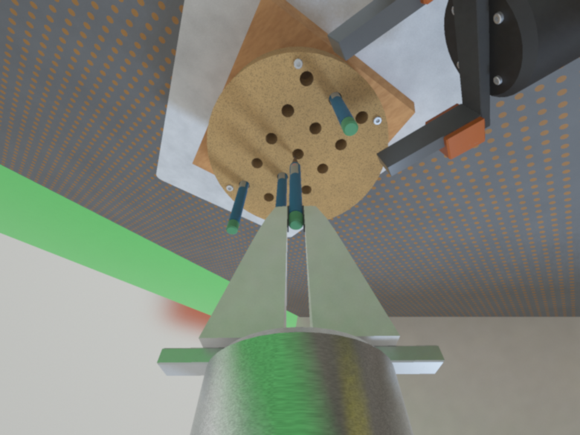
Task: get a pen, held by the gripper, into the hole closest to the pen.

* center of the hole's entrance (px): (297, 154)
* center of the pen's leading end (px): (295, 156)
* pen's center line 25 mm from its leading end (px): (295, 169)
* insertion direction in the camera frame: [0.00, -0.62, 0.79]
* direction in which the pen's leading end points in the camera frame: [0.01, -0.61, 0.79]
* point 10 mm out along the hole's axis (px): (298, 158)
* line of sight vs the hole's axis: 24°
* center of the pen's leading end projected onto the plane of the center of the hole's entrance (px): (294, 155)
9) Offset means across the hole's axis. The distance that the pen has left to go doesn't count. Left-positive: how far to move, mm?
-3 mm
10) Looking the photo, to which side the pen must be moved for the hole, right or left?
Right
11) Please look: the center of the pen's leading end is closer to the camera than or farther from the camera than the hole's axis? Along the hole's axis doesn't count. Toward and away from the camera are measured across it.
farther
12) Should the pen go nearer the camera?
Yes
